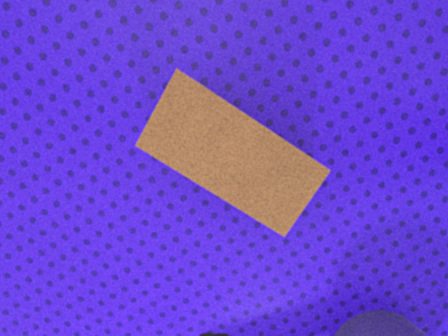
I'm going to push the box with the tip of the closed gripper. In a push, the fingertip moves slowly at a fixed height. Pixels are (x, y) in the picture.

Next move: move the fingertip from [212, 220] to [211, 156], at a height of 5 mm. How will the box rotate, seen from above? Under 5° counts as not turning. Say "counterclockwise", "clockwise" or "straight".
clockwise
